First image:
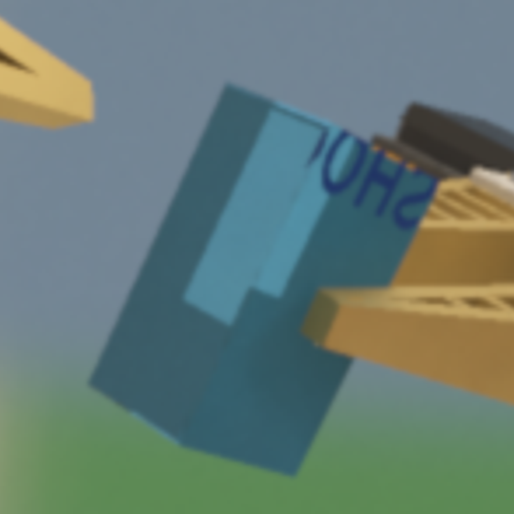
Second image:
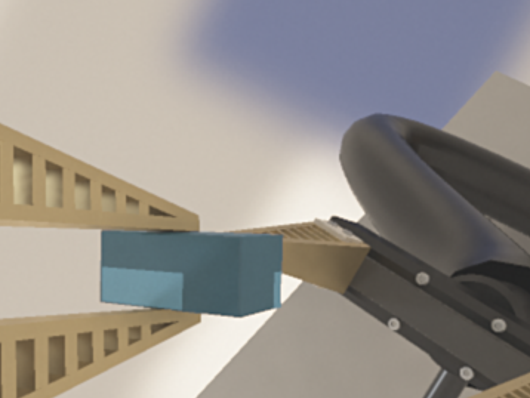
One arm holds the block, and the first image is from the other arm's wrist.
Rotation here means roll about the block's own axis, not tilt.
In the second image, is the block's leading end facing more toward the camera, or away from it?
away
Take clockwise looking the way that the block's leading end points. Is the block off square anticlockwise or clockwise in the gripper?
clockwise
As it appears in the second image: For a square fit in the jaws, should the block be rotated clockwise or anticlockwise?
anticlockwise
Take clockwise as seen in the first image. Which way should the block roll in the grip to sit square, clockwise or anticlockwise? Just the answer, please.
clockwise
